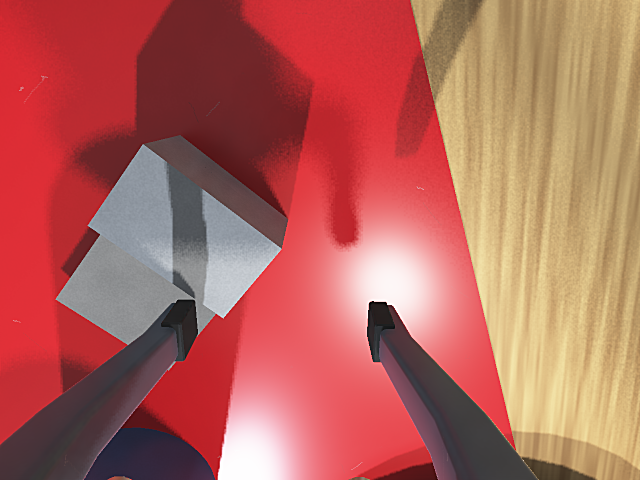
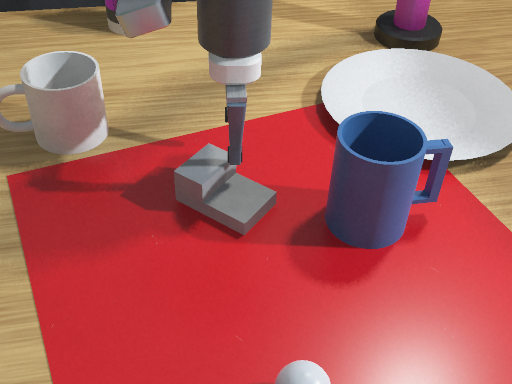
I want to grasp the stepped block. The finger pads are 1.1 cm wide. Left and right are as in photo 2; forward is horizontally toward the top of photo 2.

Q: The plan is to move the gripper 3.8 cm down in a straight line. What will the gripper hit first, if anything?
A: The stepped block
